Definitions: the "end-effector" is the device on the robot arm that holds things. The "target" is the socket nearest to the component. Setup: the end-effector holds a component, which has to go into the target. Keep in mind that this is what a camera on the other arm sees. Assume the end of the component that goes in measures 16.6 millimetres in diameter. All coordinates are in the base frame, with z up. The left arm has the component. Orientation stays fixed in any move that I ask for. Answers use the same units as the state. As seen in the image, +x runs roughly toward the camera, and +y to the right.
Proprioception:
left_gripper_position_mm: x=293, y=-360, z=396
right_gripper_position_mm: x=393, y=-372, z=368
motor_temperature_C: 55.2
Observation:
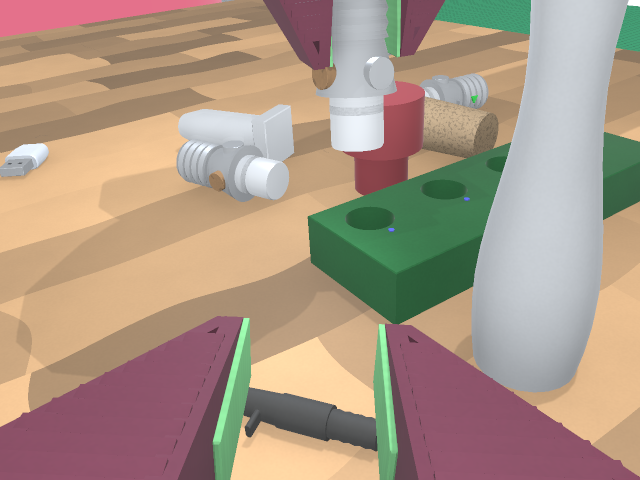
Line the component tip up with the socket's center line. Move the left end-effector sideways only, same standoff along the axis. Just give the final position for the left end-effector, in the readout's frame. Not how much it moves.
x=292, y=-356, z=396

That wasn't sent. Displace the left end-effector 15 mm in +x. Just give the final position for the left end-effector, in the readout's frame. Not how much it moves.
x=308, y=-360, z=396
